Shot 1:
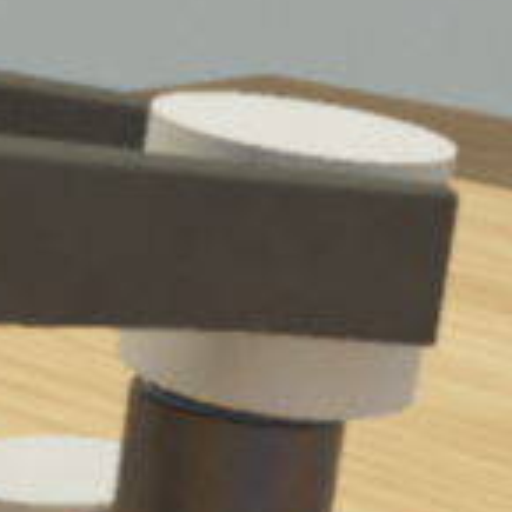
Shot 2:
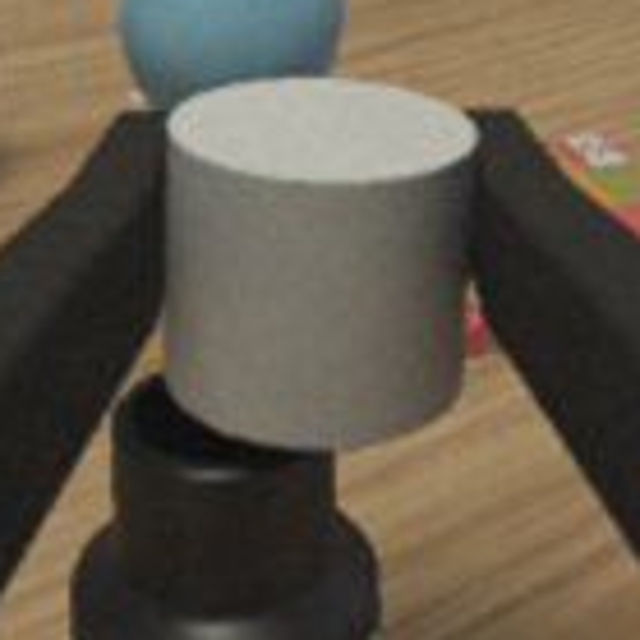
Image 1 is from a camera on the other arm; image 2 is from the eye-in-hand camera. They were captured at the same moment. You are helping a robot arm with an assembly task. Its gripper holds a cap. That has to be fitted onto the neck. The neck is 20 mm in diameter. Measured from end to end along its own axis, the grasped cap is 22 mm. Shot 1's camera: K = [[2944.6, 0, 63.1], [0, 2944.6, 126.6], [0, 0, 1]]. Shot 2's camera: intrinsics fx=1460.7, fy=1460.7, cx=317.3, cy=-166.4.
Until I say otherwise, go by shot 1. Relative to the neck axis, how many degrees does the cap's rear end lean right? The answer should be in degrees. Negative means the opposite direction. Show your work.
Leading end at [264, 374]
20 mm back along its center line: [299, 152]
If it were straight, that would be at [297, 150]
The difference has a component of 2.3 px right
At about 11.6 px/mm, that's 2.3 / 11.6 = 0.2 mm
Its rear end leans asin(0.2 / 20) = 1° that way, so its leading end points left
Final answer: 1
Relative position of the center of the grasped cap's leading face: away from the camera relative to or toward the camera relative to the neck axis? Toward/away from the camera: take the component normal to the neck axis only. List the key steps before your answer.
Shot 1: leading end at [264, 374], neck at [238, 393]
Shot 2: leading end at [313, 369], neck at [224, 410]
Let g be the gap along the axis, d the offset away from shot 1's camera, and s the offset to the right in shot 1
s ≈ 2.0 mm
In shot 1 it looks 2.0 mm out along the axis: 0.98 g + 0.22 d = 2.0
In shot 2 it looks 7.9 mm across the axis (right is positive): -0.96 d + 0.29 s = 7.9
Solving: g = 3.8 mm, d = -7.6 mm
Final answer: toward
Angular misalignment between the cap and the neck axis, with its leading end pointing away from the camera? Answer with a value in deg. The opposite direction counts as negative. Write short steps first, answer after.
If it were straight, the cap would be seen about 78° from end-on
It's seen about 76° from end-on
Its rear end leans 78 - 76 = 2° toward the camera, so its leading end points away from the camera
Final answer: 2
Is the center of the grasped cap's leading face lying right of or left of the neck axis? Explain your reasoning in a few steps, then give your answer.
Leading end at [264, 374], neck at [238, 393]
Gap along the axis ≈ 3.8 mm
Pushed straight on, it lands at [258, 416]
Its miss has a component of 22.4 px right
Scale that way ≈ 11.26 px/mm
Offset = 22.4 / 11.26 = 2.0 mm
Final answer: right
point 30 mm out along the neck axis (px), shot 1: [287, 66]
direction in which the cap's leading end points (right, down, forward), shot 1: [-0.14, 0.97, 0.18]
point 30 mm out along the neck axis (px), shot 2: [220, 82]
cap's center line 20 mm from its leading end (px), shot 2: [321, 151]
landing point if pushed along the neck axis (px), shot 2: [313, 409]
